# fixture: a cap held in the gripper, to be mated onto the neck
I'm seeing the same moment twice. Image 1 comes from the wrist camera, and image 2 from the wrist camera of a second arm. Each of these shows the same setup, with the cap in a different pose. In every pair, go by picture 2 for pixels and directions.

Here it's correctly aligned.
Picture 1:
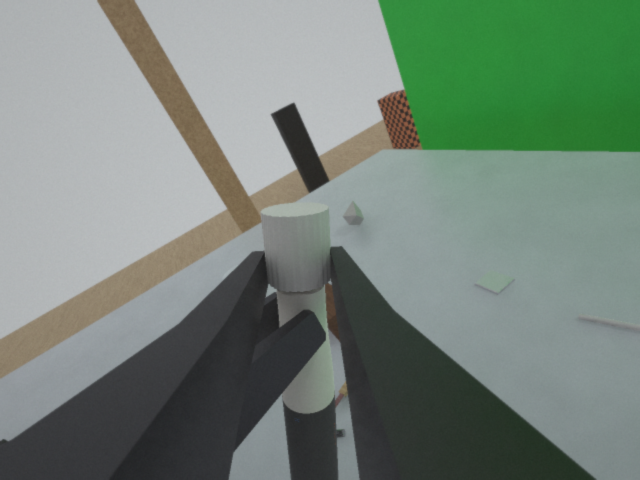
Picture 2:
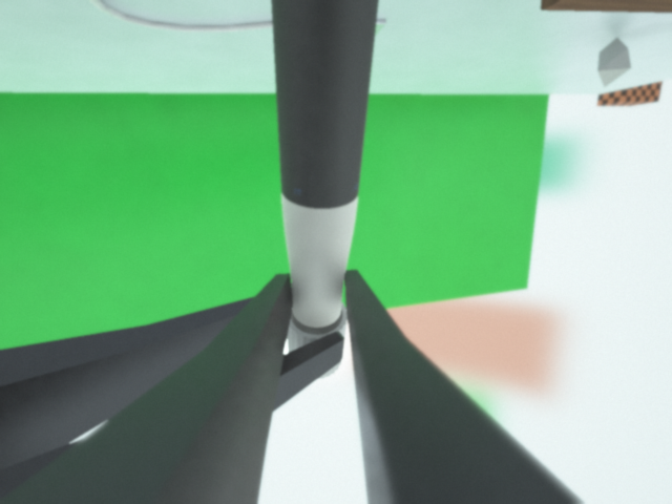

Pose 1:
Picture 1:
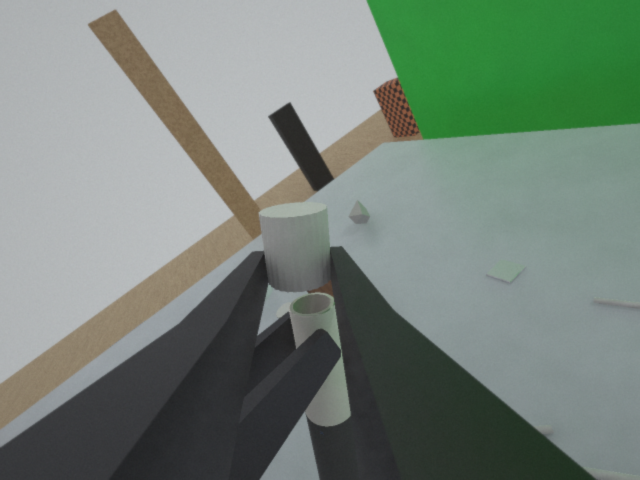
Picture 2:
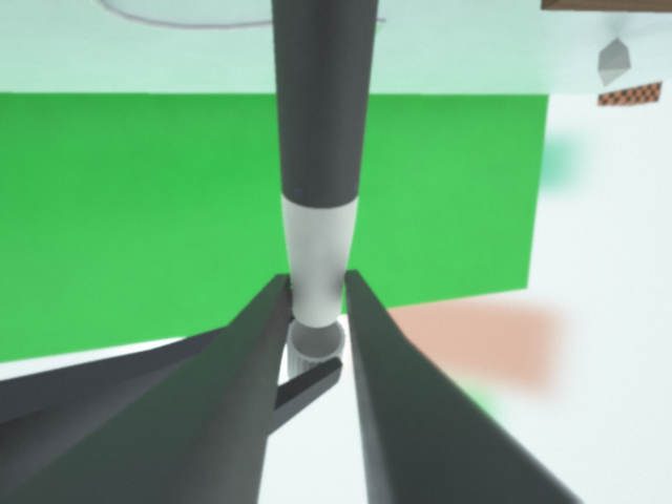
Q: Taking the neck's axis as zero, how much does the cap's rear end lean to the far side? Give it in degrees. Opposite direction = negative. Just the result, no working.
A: 4
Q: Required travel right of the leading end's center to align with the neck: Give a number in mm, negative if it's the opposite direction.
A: -0.1
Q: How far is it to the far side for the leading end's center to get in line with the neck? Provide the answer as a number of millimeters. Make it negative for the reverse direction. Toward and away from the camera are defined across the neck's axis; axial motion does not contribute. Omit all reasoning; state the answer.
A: 2.6
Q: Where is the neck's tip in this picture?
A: [316, 309]
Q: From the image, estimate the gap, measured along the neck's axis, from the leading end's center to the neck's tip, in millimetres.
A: 11.9 mm

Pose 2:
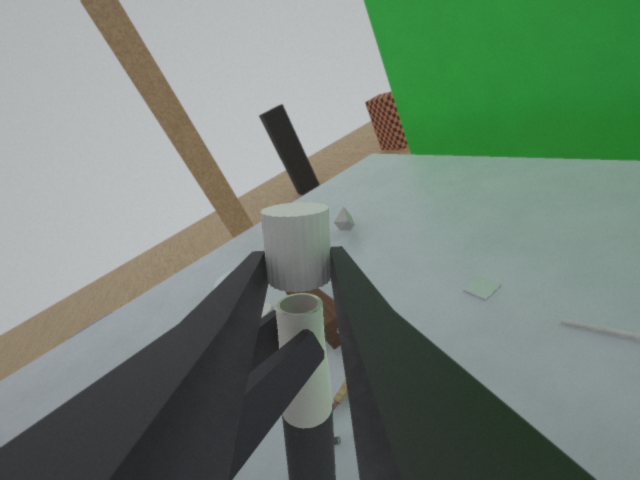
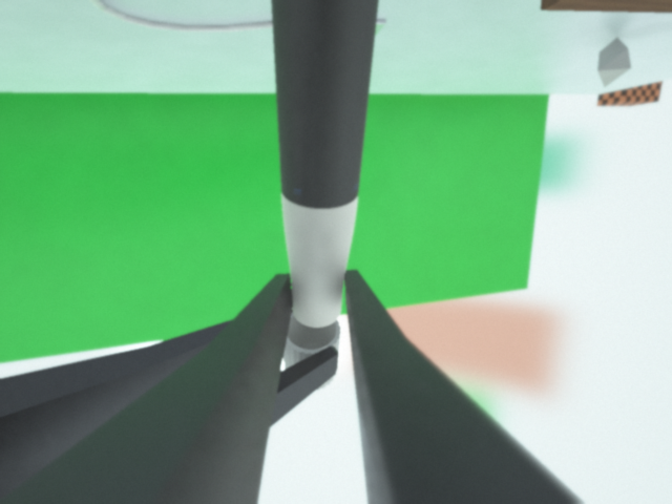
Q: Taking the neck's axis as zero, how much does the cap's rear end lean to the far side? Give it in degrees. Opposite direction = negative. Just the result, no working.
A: 0
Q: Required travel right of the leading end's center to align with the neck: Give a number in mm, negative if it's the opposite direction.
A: 1.9
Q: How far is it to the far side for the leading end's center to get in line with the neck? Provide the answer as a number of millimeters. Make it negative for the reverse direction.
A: -0.1
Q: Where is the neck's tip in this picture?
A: [316, 309]
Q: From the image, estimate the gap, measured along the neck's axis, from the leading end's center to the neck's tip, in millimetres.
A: 11.2 mm

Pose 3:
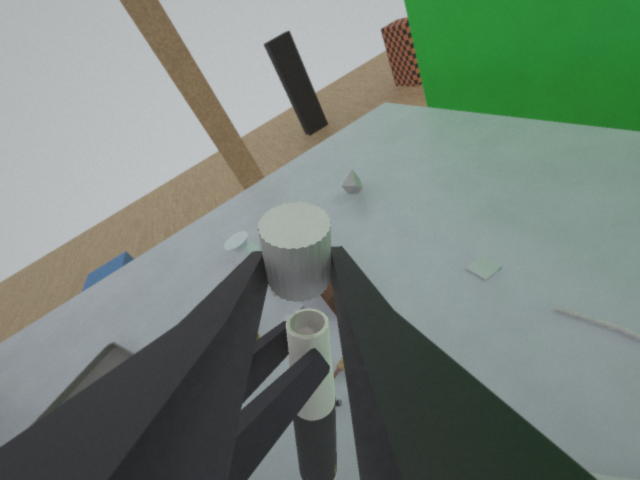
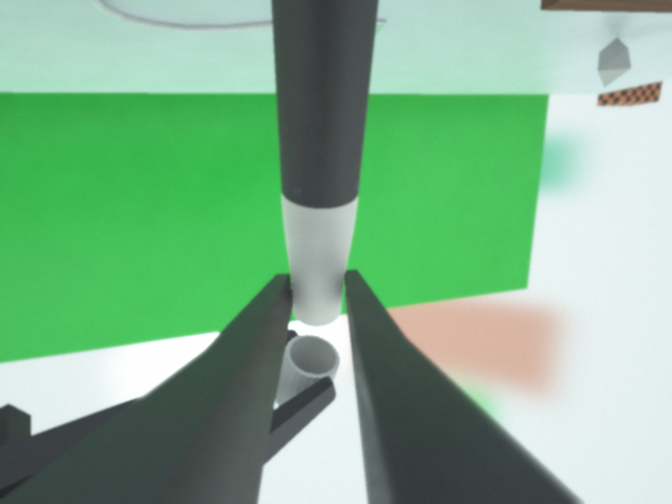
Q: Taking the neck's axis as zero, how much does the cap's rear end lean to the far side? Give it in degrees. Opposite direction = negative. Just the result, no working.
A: -8
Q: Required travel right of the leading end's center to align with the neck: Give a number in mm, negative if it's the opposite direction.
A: 1.0
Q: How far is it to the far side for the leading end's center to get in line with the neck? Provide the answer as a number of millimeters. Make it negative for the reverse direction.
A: 2.4
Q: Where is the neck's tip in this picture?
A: [316, 309]
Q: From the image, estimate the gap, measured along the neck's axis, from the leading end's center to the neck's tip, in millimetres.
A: 24.4 mm

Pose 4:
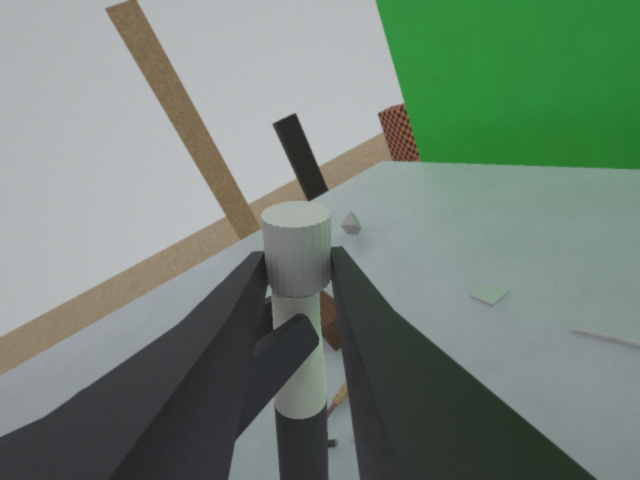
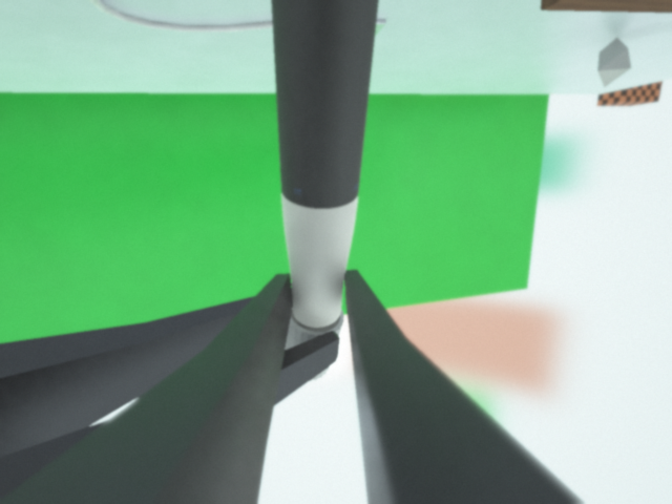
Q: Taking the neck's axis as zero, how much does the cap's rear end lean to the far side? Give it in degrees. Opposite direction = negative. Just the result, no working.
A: -6
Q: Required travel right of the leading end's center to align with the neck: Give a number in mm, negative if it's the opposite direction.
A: 0.7
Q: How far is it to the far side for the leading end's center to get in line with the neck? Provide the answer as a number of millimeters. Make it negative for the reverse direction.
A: -1.6
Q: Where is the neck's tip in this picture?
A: [316, 309]
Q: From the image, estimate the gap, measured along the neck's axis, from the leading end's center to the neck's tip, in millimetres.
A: 3.9 mm

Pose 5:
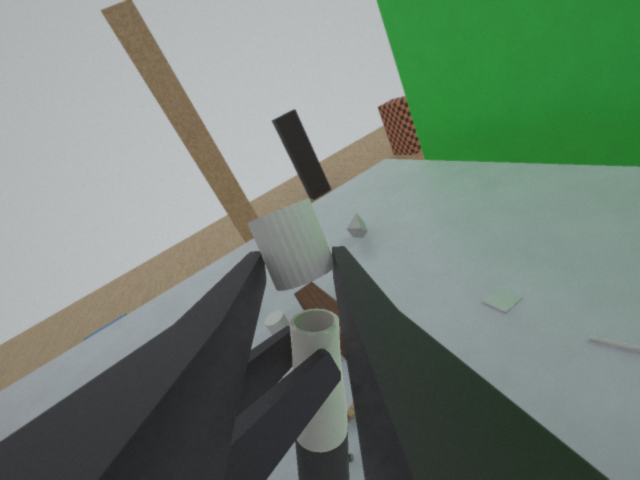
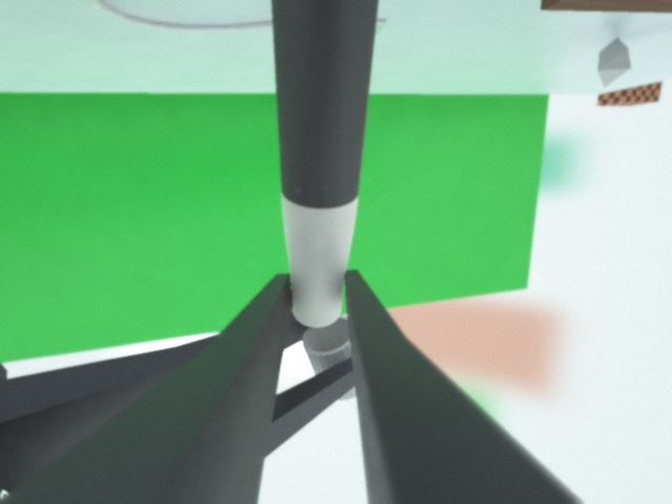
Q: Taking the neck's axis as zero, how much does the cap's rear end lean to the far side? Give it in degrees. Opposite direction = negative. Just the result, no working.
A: -10
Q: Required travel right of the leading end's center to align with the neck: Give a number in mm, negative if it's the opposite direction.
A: -5.2
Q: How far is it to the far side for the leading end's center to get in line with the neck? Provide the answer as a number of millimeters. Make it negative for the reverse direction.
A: -1.0
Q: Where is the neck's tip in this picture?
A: [316, 309]
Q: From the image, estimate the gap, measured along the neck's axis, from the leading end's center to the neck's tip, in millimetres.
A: 15.2 mm
